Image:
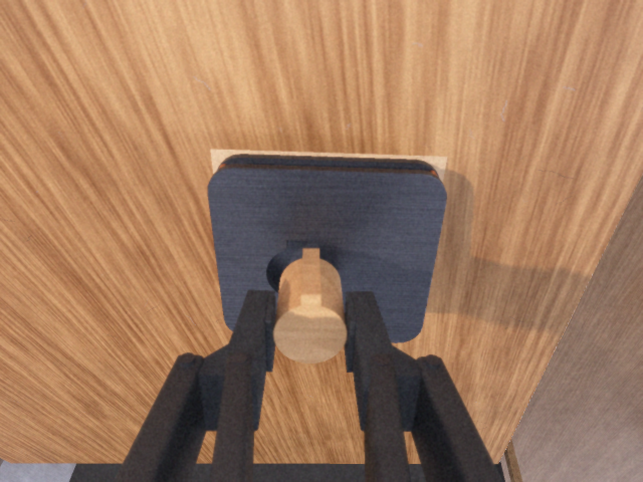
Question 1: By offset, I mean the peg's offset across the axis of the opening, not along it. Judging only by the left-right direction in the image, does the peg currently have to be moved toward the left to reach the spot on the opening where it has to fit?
Yes

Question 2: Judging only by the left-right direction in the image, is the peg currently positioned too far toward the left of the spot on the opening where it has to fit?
No

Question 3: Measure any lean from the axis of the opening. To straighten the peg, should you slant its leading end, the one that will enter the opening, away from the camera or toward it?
toward

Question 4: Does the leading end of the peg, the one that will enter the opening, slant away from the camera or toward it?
away

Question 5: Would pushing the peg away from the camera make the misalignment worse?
No

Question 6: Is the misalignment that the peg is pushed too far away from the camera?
No

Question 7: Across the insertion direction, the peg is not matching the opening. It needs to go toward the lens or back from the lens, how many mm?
Back from the lens, 2.6 mm.

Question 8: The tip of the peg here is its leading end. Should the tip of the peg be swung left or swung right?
It should be swung right.

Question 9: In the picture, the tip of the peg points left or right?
left
